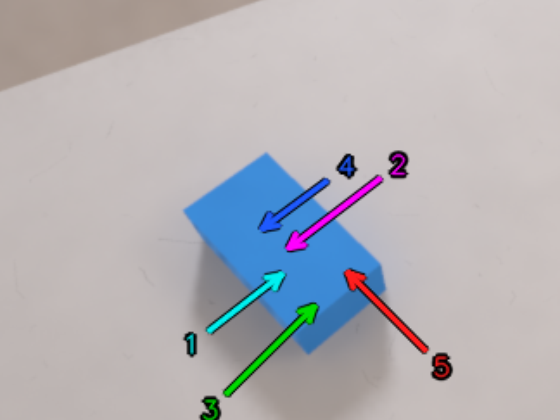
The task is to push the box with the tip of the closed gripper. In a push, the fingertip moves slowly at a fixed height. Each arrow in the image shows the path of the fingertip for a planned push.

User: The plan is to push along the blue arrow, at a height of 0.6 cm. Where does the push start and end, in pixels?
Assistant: From (326, 181) to (263, 228)

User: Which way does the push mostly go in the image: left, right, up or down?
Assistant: left

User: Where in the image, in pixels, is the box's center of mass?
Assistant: (286, 250)

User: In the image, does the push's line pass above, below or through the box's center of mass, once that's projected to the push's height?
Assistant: Above it

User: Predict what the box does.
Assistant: It slides, and turns counterclockwise by about 35° (seen from above).
